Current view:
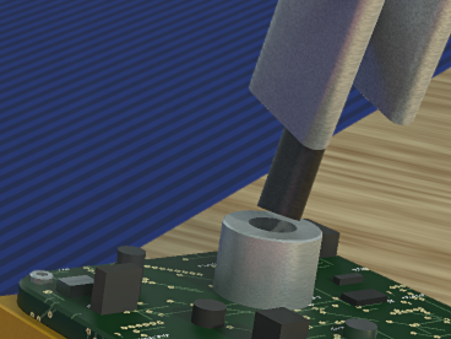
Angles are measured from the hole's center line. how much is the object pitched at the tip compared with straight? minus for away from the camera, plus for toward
+13°
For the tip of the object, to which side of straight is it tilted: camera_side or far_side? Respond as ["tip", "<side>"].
["tip", "camera_side"]
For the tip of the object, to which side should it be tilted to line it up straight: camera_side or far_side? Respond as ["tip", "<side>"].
["tip", "far_side"]
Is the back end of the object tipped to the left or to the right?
right
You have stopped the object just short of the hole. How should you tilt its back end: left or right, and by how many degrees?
Left, 11°
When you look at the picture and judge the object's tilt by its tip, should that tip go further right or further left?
The tip should go further right.
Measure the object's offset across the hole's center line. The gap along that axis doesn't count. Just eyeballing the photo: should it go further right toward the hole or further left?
It should go further left.
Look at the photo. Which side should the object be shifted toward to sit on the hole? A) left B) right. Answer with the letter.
A
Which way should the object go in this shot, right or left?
It should go left.
